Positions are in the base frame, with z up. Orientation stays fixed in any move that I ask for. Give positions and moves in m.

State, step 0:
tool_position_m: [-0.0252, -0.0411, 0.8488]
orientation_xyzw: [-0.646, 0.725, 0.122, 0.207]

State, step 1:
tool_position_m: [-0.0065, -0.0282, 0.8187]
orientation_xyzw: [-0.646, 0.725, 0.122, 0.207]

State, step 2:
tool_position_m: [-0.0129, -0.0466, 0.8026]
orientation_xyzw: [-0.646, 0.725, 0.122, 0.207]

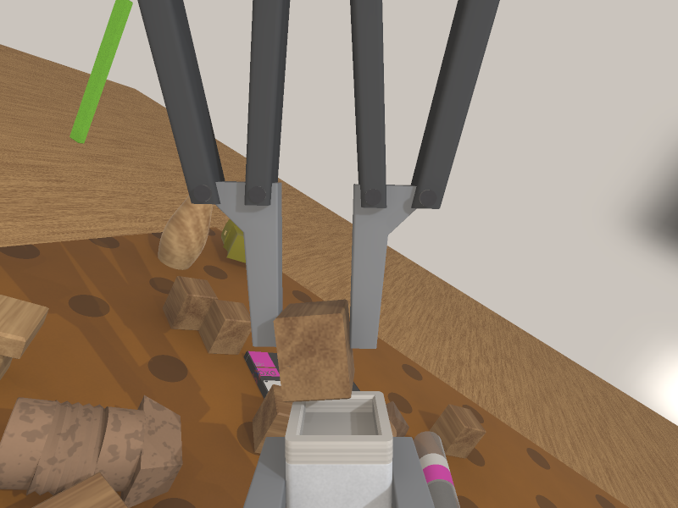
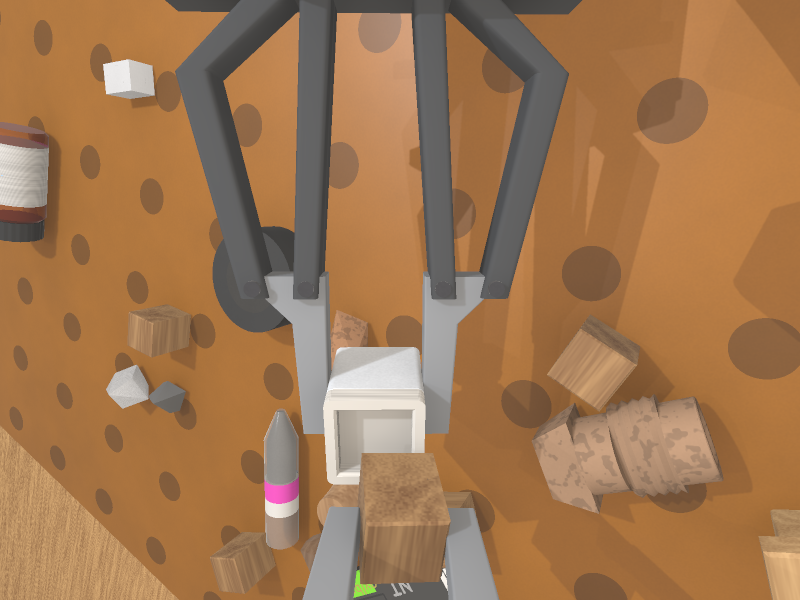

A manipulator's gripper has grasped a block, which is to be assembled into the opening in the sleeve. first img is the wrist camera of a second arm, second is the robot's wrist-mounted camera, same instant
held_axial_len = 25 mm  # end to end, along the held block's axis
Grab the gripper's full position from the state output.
[-0.0129, -0.0466, 0.8026]
